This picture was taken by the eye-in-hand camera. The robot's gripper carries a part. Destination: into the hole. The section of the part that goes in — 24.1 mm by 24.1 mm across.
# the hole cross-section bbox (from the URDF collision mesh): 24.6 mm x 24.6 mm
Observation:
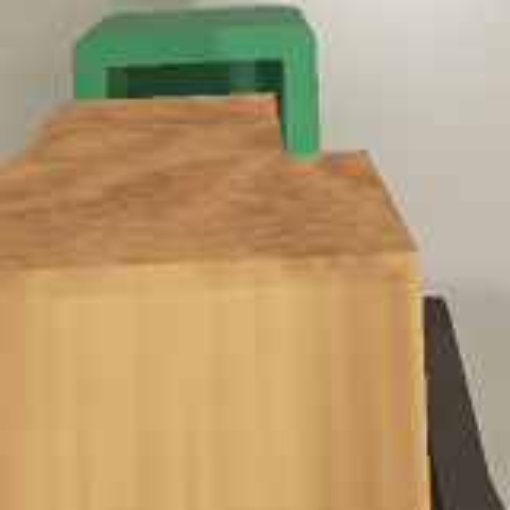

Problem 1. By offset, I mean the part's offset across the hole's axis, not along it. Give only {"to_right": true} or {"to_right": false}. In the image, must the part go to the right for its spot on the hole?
{"to_right": true}
